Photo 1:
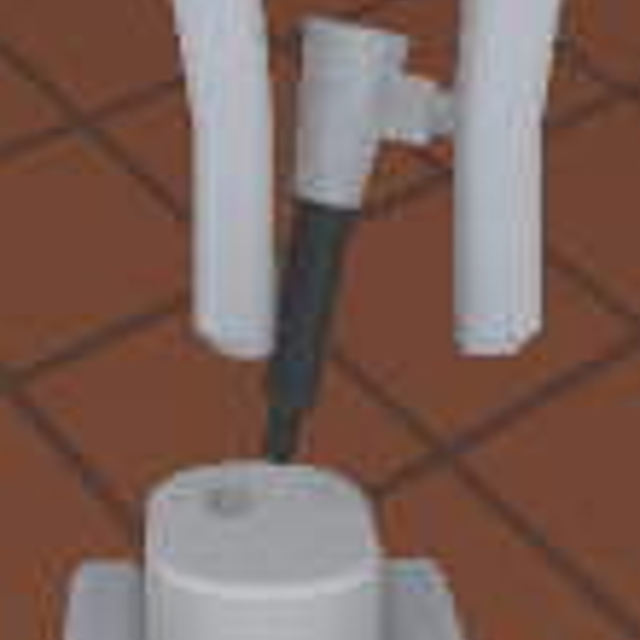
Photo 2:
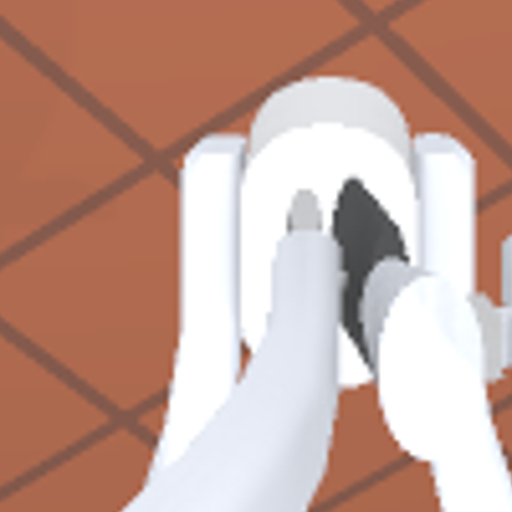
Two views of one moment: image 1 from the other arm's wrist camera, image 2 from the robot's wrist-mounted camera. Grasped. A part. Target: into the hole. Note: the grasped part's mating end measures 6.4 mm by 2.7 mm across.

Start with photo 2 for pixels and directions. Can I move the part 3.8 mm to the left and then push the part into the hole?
Not yet. Swing the part's rear end 12° to the left and 6° away from the viewer, pivoting on its leading end. Then make that move, and slide it straight in.
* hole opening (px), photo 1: (229, 502)
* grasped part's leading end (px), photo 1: (276, 456)
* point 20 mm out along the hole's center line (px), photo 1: (228, 251)
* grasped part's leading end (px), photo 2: (342, 239)
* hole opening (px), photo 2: (305, 224)
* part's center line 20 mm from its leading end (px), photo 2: (389, 306)
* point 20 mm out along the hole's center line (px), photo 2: (300, 313)
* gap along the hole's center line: 3.6 mm
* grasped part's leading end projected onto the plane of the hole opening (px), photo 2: (342, 225)
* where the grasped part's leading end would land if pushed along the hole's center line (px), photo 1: (277, 502)
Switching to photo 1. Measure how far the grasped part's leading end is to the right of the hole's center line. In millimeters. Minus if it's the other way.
3.8
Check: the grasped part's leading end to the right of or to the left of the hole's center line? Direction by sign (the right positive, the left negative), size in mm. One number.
3.8
